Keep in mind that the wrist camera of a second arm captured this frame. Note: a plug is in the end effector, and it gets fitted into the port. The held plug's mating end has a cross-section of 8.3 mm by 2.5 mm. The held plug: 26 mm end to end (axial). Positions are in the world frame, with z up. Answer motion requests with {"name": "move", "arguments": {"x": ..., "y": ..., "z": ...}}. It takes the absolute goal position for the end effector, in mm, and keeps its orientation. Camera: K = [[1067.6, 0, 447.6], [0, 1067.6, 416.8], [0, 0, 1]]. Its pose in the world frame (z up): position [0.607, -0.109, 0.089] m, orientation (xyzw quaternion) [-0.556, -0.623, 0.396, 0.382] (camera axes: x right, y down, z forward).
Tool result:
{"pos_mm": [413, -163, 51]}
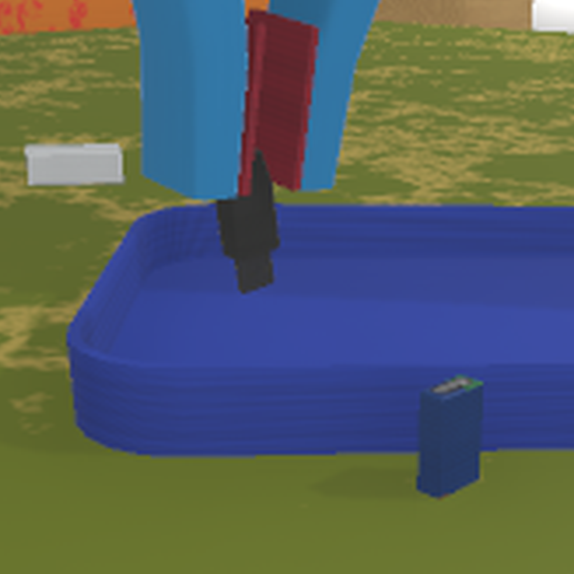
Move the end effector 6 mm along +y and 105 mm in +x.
{"name": "move", "arguments": {"x": 518, "y": -157, "z": 51}}
